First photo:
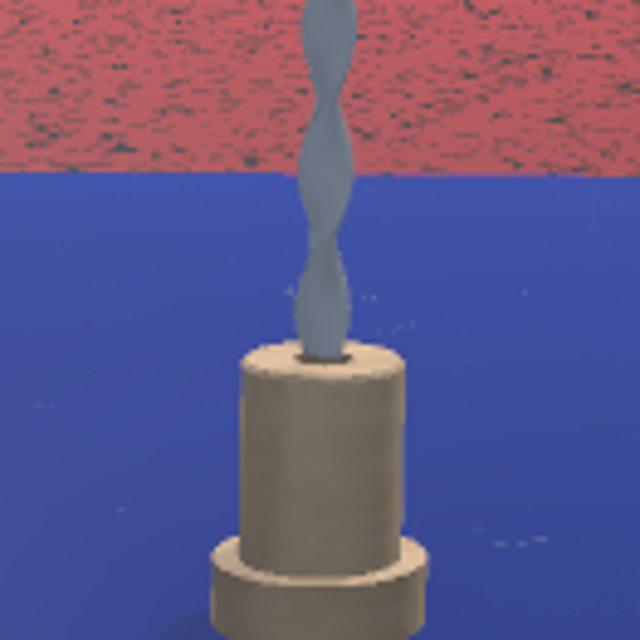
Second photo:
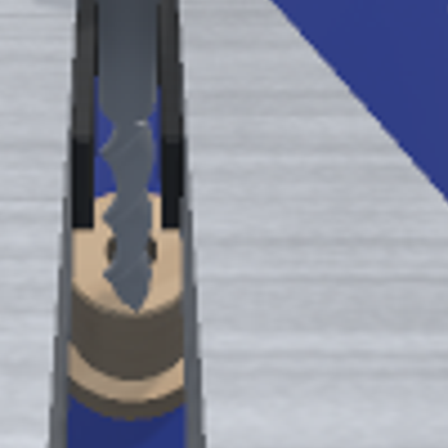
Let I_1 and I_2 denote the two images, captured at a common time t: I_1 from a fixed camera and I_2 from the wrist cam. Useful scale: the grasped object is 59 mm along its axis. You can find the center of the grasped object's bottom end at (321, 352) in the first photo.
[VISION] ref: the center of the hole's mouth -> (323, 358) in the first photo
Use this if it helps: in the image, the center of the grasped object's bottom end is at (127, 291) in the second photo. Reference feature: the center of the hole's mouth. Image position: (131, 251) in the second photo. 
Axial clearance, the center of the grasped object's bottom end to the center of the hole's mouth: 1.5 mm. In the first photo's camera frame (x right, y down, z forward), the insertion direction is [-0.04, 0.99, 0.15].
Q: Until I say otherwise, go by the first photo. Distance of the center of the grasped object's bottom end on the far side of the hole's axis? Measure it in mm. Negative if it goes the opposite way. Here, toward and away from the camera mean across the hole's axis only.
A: -4.7
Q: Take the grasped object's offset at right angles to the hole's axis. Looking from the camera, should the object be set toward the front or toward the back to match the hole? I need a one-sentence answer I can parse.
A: It should be set toward the back.
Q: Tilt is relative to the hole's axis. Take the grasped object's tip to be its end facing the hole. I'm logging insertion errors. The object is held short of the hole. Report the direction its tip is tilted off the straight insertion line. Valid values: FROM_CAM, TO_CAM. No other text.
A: TO_CAM
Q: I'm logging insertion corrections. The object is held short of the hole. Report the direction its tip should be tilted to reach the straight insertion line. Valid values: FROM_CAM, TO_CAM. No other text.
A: FROM_CAM
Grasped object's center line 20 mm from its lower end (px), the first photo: (327, 89)
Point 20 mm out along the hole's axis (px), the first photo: (329, 101)
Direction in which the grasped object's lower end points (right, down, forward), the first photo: [-0.04, 0.99, 0.11]
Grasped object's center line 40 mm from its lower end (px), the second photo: (127, 49)
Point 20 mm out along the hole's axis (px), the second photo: (130, 148)
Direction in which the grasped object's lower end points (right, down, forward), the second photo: [0.00, 0.56, 0.83]
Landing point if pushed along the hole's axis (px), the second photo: (127, 298)
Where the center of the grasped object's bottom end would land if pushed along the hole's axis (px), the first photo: (320, 372)
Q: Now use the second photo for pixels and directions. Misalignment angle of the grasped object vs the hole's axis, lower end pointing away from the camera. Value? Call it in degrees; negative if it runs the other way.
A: -2.2
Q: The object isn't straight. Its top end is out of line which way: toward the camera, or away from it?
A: away
